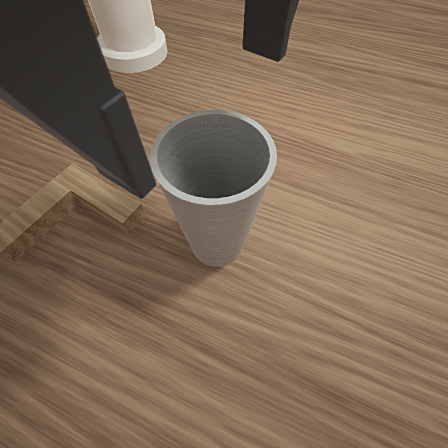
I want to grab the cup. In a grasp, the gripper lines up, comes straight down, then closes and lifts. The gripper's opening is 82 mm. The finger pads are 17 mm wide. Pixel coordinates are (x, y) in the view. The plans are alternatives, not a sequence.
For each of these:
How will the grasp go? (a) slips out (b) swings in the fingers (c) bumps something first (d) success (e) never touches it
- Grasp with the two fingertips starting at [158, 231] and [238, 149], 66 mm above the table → d
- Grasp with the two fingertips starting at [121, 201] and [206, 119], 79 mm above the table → a
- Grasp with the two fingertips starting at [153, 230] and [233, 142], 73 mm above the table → d
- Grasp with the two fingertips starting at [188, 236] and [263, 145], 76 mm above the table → d
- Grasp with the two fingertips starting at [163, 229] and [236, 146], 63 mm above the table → d
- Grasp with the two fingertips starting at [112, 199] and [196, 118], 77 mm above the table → e
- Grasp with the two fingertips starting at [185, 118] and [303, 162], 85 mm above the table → a
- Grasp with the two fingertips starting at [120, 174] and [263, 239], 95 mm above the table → a
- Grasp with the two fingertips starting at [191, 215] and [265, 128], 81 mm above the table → c
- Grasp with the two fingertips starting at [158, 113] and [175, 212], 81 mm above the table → c
